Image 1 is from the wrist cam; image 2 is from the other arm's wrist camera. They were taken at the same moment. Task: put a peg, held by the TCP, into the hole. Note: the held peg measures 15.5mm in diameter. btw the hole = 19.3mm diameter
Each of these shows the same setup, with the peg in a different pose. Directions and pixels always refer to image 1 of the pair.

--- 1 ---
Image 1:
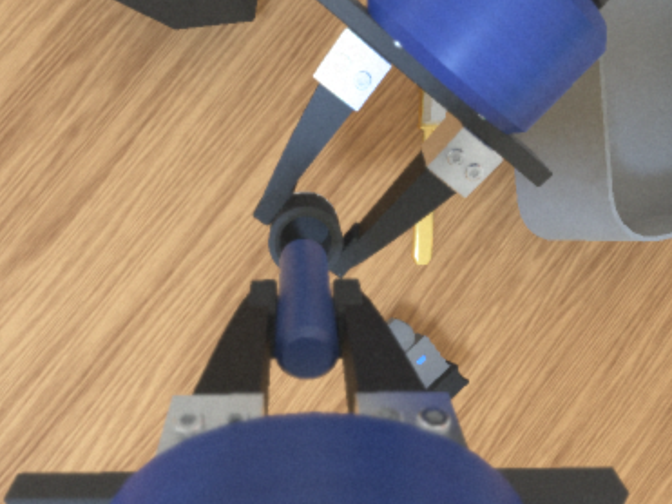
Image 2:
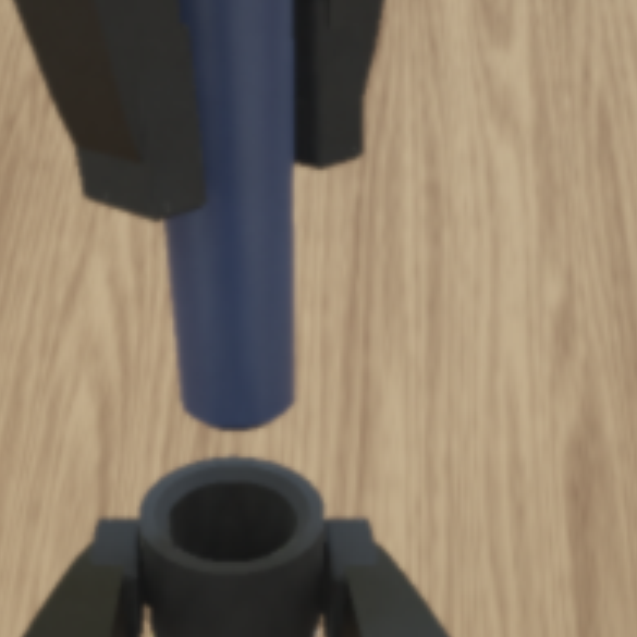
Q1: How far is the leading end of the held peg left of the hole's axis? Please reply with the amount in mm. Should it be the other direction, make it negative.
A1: +1.0
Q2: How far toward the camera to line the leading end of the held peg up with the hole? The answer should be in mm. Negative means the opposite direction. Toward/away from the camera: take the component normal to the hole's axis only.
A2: -0.8
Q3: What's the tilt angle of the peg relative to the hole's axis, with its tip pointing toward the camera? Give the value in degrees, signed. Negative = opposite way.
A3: +3
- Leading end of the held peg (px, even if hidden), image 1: (303, 258)
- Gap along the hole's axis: 17.5 mm

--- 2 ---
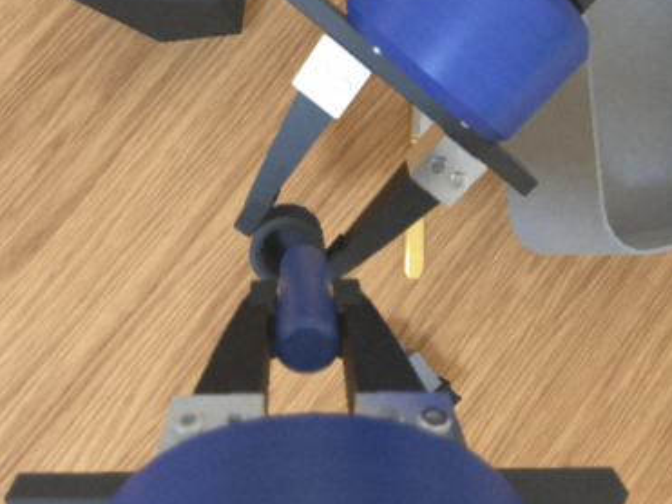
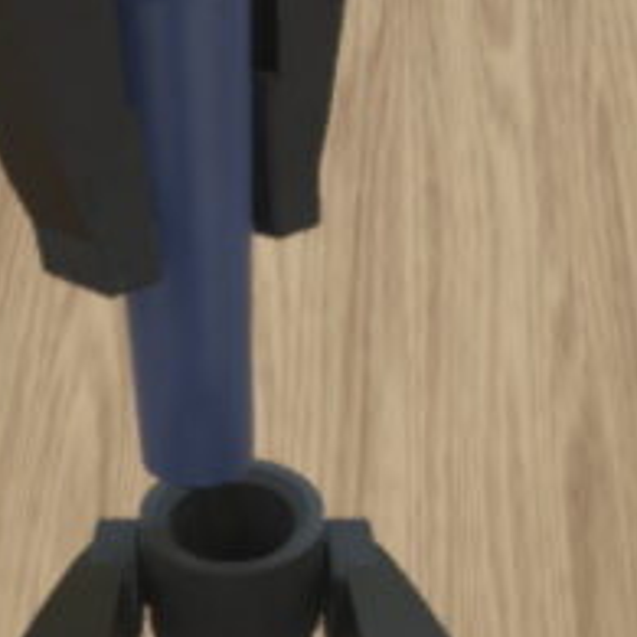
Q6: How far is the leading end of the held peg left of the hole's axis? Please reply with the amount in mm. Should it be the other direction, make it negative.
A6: -5.5
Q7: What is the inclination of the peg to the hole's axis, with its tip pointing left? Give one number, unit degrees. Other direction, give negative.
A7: 0
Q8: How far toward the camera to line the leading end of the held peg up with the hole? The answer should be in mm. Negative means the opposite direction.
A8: -0.1
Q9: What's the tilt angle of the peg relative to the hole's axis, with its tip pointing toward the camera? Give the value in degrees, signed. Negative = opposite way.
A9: +1
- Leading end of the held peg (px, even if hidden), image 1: (303, 264)
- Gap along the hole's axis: 11.0 mm

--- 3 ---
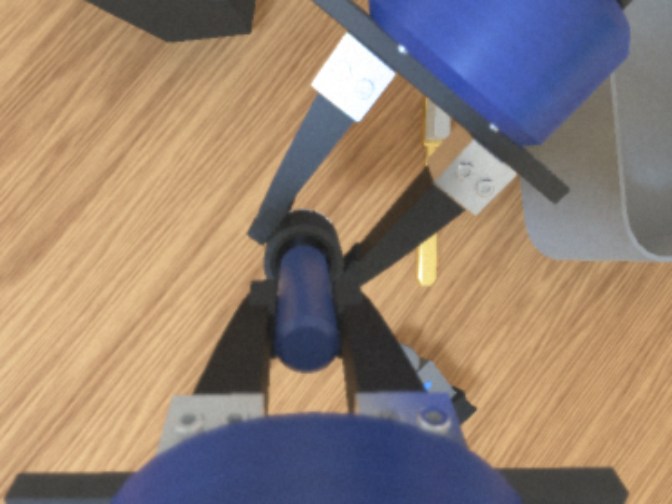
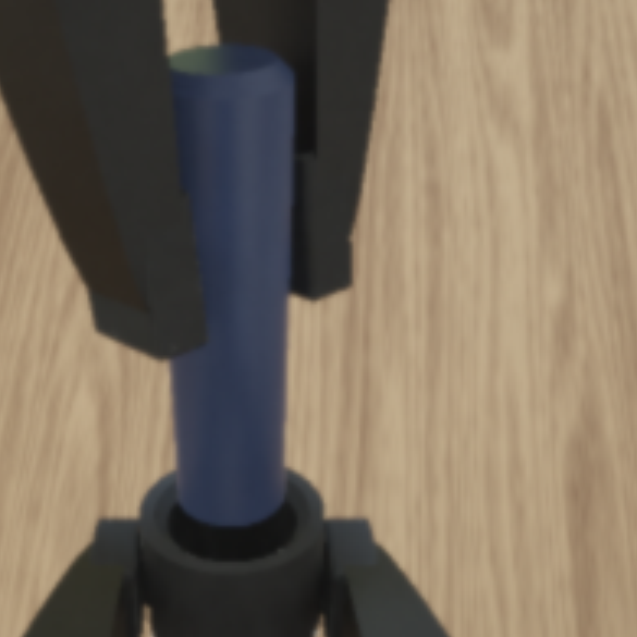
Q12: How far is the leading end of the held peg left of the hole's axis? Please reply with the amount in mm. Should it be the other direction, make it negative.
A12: 0.0
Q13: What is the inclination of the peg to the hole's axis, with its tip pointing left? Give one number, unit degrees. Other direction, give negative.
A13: 0
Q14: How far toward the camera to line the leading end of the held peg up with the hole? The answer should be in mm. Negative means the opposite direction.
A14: 0.0
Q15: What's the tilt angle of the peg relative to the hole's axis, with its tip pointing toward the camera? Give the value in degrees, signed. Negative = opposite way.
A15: 0
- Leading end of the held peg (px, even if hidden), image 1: (303, 265)
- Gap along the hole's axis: 1.6 mm

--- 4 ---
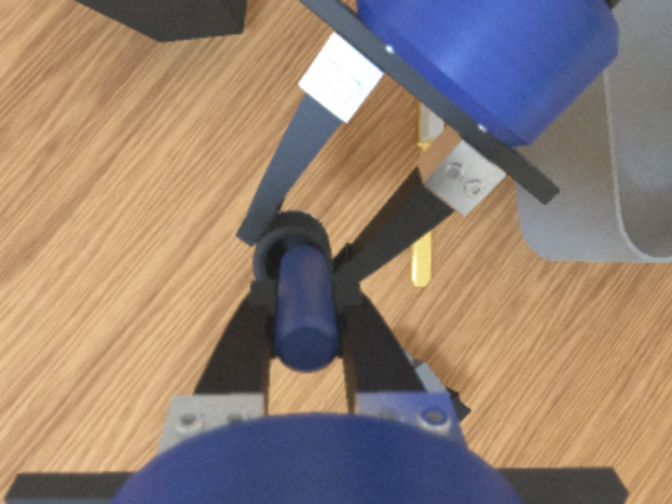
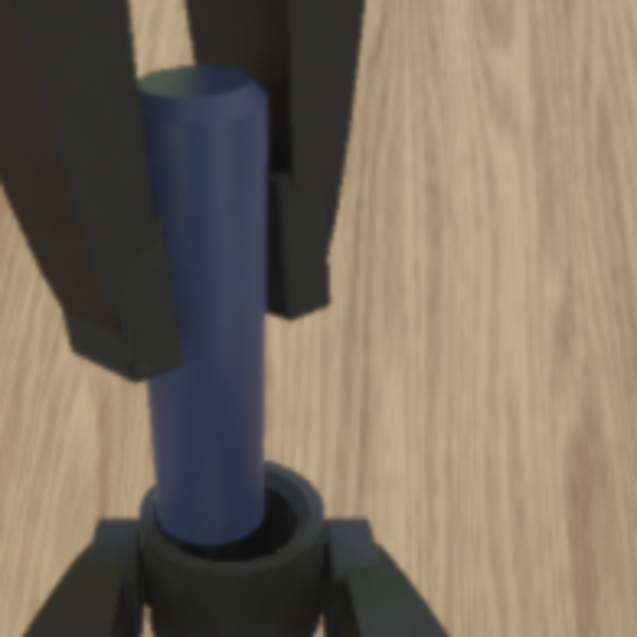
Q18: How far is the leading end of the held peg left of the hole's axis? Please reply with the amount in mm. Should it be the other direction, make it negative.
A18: -3.6
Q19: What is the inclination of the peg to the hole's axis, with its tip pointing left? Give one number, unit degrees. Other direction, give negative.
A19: 0
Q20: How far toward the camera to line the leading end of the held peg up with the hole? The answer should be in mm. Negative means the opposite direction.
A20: +0.1
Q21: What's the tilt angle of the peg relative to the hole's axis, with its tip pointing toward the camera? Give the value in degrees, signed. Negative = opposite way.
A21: 0
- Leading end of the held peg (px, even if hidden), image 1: (303, 265)
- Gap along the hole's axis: 0.2 mm

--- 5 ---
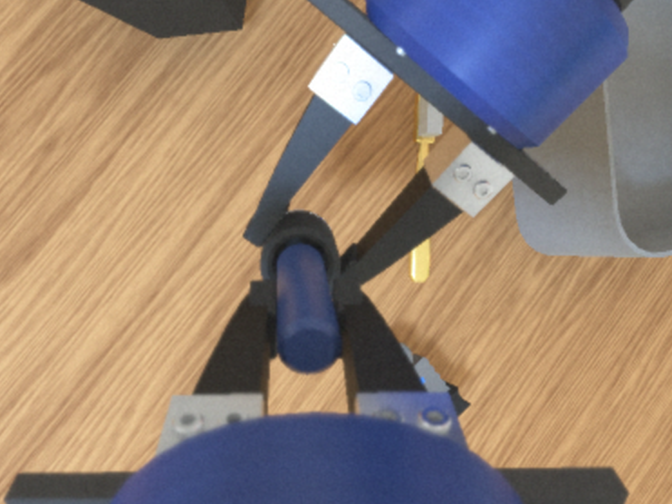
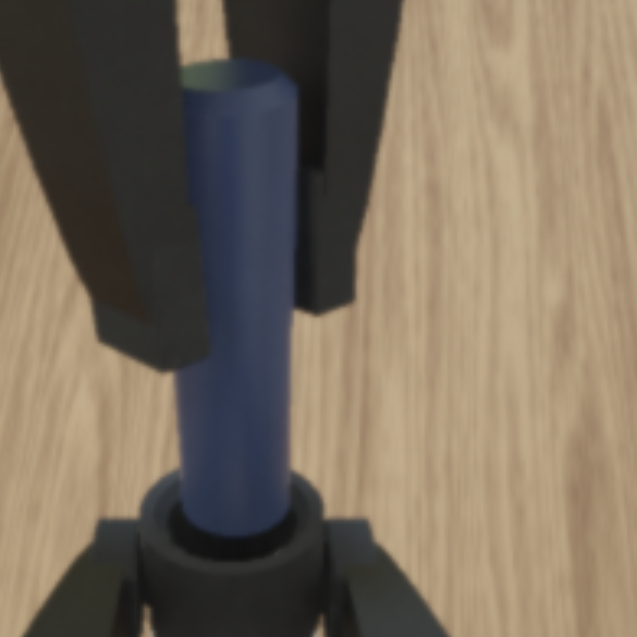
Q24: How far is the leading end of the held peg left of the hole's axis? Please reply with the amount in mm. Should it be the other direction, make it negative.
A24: +0.1
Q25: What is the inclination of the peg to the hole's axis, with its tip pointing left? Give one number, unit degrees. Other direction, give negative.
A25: 0
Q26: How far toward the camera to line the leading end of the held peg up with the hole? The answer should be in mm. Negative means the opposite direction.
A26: -0.9
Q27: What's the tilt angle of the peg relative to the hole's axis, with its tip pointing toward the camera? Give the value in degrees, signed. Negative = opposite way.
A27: 0
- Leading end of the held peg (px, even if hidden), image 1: (299, 264)
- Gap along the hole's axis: 0.4 mm
